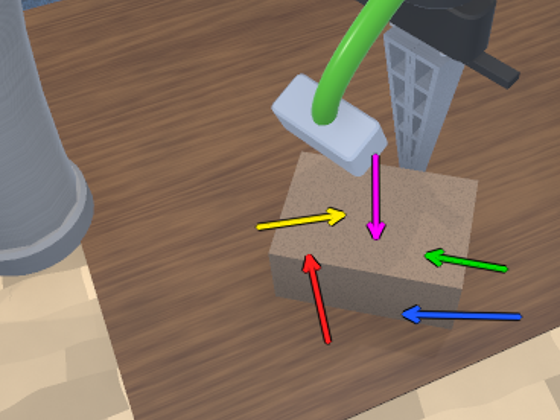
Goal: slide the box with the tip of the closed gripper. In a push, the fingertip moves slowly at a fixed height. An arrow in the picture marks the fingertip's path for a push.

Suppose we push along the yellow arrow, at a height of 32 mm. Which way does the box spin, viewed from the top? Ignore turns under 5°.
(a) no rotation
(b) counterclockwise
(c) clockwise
c
